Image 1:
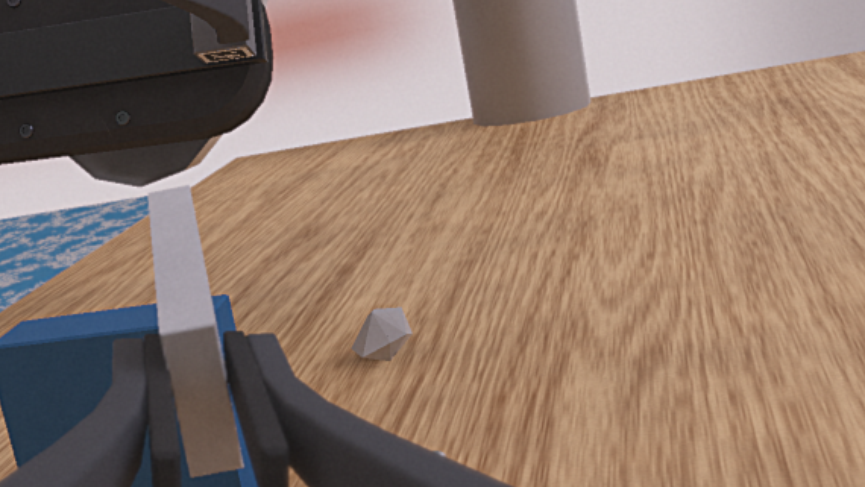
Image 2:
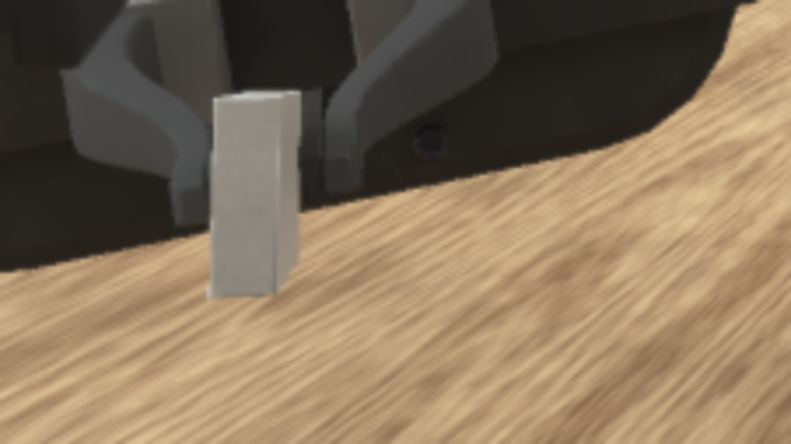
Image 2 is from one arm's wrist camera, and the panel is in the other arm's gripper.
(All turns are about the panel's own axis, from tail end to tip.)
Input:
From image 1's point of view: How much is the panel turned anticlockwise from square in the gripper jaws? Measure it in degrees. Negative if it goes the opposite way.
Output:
10
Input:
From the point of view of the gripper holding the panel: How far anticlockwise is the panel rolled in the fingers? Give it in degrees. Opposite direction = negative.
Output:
10
